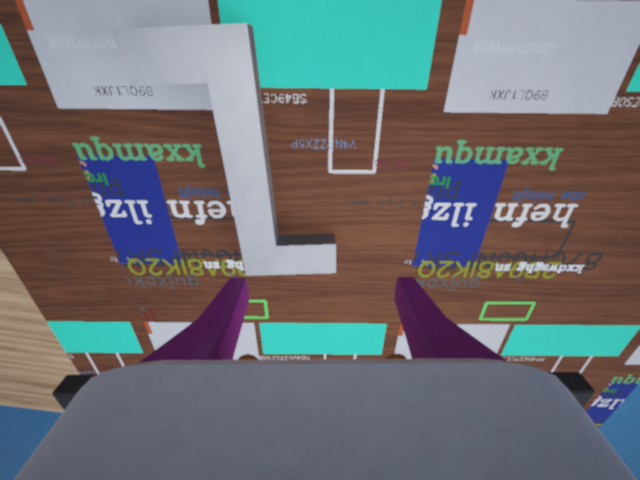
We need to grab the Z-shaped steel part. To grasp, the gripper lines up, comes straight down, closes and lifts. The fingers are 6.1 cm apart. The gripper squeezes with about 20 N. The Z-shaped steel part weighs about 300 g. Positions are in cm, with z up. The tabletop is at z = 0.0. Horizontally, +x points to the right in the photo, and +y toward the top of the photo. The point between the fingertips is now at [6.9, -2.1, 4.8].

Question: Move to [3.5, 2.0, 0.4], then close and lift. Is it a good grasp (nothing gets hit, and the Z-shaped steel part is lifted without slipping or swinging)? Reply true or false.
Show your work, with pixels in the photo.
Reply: Open fingertips: [186, 160] and [314, 159]
Their height above the table: 0.4 cm
Way in: clear.
The fingers overlap it by 0.8 cm from their tips.
Width at the pads: 1.8 cm
Once gripped, the pads press on it head-on.
Weight: about 300 g
Center of mass: [248, 172], 0.5 cm horizontally from the middle of where it's gripped
The pads can hold that.
Answer: true
